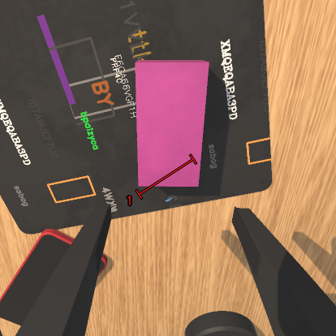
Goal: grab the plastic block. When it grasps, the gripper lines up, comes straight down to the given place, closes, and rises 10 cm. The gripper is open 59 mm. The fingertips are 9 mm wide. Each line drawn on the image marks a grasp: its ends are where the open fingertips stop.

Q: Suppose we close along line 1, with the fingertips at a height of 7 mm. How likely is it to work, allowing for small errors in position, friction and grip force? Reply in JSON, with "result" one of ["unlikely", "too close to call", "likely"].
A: {"result": "unlikely"}
